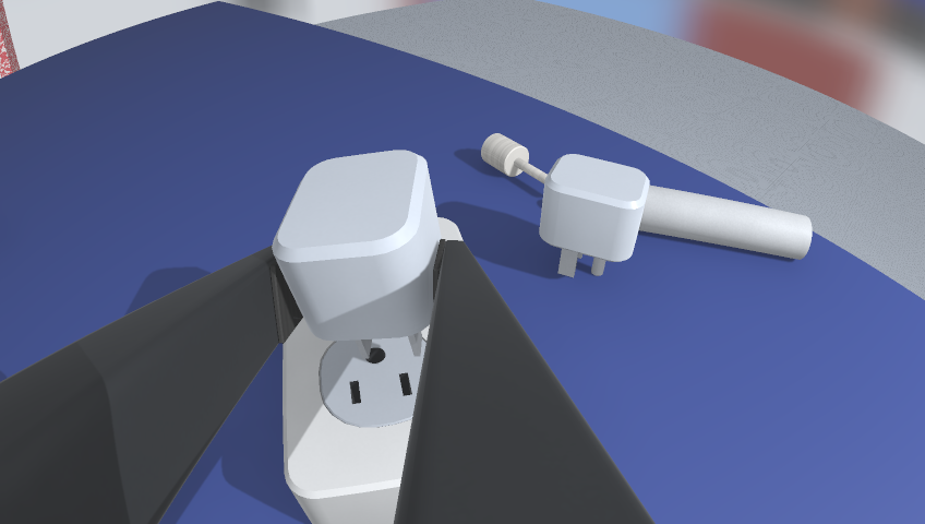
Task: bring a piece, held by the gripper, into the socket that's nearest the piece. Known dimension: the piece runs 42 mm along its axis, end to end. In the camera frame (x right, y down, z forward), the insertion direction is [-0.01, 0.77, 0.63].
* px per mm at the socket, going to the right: 3.9
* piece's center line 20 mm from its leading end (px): (375, 274)
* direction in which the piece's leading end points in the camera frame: [0.13, 0.74, 0.66]
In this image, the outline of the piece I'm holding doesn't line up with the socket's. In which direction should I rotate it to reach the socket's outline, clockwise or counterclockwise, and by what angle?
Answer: Counterclockwise, 15°.
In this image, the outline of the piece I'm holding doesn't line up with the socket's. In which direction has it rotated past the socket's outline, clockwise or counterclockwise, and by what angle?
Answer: Clockwise, 15°.
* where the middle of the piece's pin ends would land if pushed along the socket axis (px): (398, 355)
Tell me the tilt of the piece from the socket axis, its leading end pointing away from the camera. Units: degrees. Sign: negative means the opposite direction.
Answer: 1
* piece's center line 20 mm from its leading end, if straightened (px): (387, 271)
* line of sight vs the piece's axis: 43°
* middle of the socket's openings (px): (377, 372)
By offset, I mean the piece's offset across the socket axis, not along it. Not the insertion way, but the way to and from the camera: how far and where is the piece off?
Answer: 4.7 mm too far from the camera
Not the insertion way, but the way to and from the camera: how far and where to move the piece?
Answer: 4.7 mm closer to the camera
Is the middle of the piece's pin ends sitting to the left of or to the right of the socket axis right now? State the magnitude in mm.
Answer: 5.9 mm right
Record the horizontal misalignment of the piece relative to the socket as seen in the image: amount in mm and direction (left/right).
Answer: 5.9 mm right
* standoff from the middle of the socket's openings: 8.8 mm
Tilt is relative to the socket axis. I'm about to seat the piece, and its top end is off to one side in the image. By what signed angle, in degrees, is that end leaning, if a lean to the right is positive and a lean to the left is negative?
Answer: -8°
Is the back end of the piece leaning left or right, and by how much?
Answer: Left, 8°
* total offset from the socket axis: 7.6 mm
